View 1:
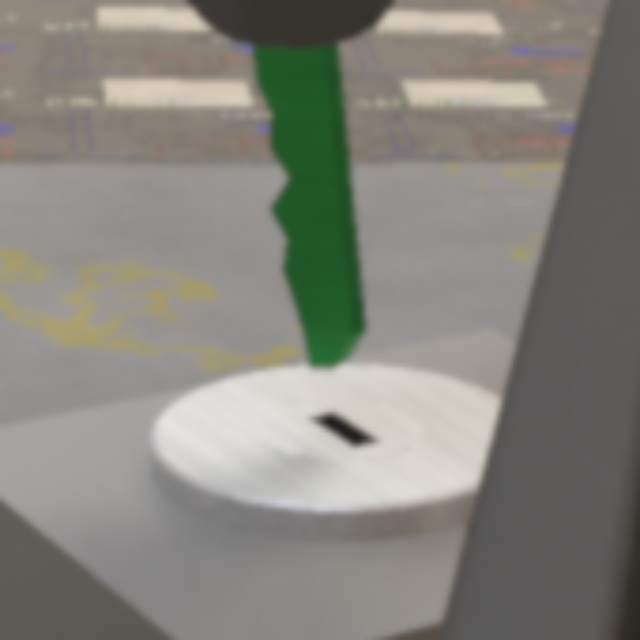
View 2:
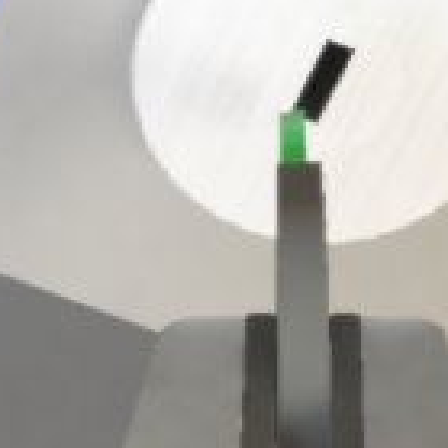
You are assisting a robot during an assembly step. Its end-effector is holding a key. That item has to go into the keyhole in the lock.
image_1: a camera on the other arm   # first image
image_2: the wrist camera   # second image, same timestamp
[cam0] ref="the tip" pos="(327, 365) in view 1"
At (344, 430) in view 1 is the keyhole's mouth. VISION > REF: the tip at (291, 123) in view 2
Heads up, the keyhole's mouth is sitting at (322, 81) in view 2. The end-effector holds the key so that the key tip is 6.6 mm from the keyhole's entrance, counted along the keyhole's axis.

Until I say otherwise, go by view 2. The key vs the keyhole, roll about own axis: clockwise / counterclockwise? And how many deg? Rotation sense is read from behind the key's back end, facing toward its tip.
Counterclockwise, 24 degrees
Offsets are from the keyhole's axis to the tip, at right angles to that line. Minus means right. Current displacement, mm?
2.5 mm
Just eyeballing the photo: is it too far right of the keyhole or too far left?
It's too far left.
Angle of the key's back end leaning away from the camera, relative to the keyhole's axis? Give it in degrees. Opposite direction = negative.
-9
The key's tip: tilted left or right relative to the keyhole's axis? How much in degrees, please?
Left, 1 degree
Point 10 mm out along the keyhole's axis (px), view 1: (346, 318)
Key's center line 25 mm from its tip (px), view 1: (297, 67)
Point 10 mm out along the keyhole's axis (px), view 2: (323, 146)
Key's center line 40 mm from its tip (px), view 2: (301, 360)
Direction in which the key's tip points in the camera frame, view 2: [-0.03, -0.20, 0.98]
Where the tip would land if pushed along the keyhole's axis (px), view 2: (291, 81)
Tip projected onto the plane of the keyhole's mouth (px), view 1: (325, 439)
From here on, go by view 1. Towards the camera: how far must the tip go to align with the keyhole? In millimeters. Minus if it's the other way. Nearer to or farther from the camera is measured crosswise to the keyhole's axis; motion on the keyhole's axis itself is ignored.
-2.0
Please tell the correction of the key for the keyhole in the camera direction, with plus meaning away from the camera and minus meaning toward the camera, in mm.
+2.0 mm
